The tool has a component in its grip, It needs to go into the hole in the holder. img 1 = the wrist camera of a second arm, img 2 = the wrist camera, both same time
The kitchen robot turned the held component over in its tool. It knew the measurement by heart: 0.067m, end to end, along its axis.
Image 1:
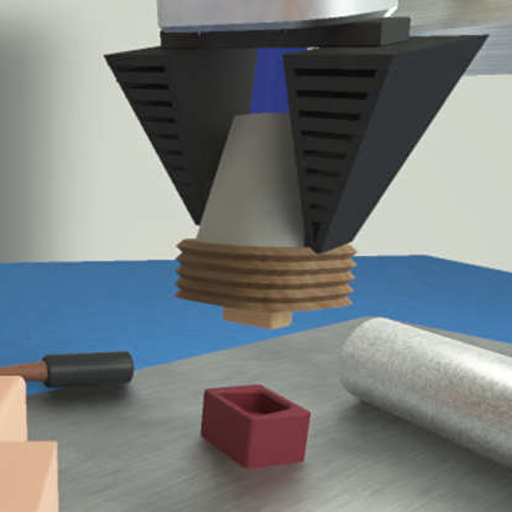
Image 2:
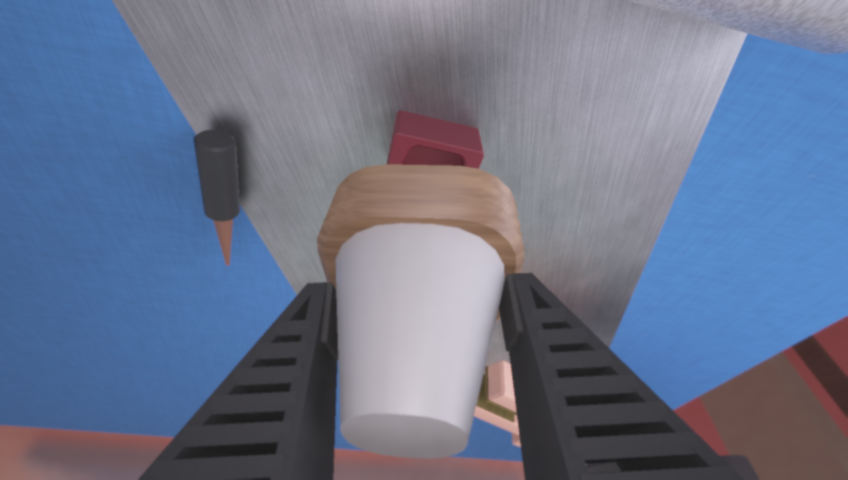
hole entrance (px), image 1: [255, 400]
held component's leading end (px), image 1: [259, 322]
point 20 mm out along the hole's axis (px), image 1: [261, 346]
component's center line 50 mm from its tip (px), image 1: [270, 173]
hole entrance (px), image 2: [432, 171]
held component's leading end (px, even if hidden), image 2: [425, 219]
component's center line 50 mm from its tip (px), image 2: [412, 358]
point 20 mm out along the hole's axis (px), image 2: [433, 204]
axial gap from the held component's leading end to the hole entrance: 28 mm
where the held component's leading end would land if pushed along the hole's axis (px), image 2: [425, 171]
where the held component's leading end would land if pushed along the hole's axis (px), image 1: [251, 398]
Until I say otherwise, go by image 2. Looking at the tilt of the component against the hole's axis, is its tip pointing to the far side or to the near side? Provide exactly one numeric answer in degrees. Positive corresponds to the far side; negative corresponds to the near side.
1
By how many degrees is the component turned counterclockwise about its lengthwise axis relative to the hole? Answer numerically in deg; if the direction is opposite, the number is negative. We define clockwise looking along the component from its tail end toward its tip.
15
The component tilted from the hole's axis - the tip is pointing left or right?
right
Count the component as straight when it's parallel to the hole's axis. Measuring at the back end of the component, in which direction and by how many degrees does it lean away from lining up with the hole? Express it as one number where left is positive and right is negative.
+4°
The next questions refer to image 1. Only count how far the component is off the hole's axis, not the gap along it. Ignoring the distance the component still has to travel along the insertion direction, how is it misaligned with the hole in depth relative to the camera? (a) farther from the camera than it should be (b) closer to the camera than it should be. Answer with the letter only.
a
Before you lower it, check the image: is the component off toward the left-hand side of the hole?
Yes
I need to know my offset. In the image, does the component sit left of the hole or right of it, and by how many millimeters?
Left of it, 2 mm
